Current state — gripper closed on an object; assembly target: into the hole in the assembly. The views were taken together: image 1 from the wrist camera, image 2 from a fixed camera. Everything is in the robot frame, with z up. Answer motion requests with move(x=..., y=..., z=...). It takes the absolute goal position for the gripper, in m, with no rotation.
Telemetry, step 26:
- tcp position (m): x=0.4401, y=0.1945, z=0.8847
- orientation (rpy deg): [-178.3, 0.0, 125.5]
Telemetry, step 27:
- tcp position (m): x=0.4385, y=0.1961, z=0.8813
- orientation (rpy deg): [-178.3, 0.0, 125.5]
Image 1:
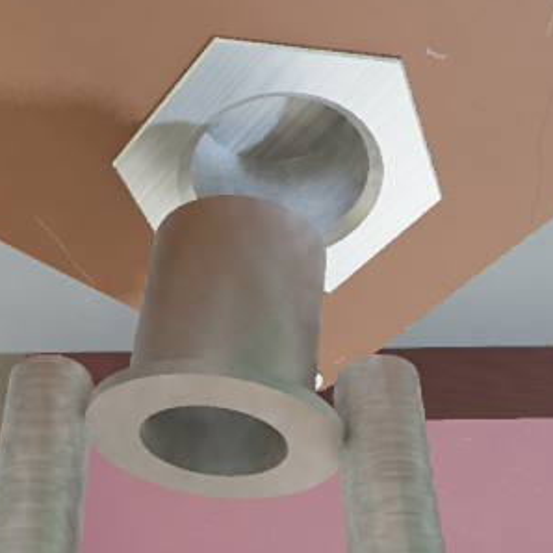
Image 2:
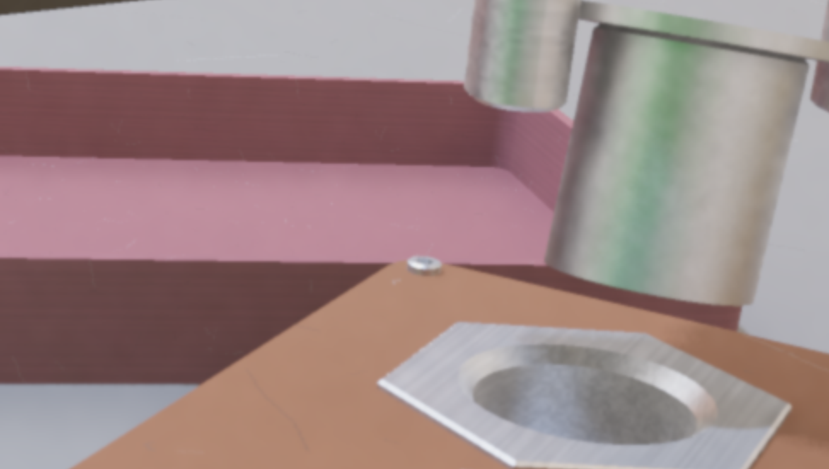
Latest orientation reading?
[-178.3, 0.0, 125.5]
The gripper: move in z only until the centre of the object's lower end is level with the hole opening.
move(x=0.4385, y=0.1961, z=0.8677)
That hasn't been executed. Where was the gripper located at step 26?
x=0.4401, y=0.1945, z=0.8847
